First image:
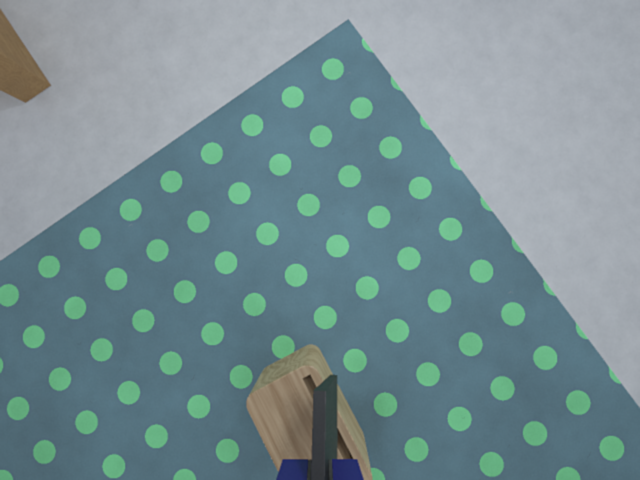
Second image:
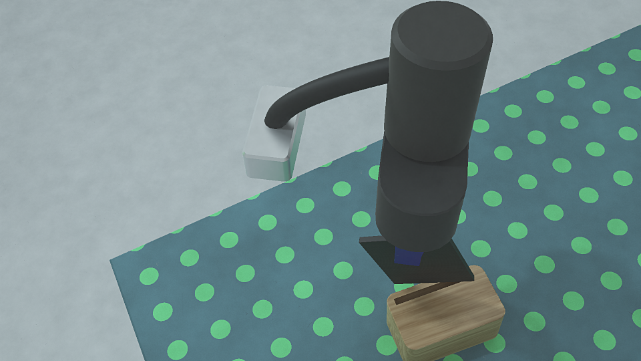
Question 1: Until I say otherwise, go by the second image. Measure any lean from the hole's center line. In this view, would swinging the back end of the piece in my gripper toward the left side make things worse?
Yes

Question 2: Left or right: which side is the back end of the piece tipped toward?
Left

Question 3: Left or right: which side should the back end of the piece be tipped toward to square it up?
Right

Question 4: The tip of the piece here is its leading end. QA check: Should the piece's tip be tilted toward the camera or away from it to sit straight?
The tip should be tilted 6° toward the camera.

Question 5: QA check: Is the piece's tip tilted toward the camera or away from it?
The tip is tilted 6° away from the camera.

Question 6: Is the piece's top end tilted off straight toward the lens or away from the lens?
Toward the lens, 6 degrees.

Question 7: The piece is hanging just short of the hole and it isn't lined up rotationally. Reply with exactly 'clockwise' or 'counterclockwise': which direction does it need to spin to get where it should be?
counterclockwise

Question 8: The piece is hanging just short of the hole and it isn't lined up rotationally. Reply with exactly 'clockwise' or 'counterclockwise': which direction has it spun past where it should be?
clockwise

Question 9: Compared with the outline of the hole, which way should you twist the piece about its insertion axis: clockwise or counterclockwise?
Twist it counterclockwise.

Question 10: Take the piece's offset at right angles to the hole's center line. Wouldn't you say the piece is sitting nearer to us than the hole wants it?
No

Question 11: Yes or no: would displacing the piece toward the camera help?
Yes
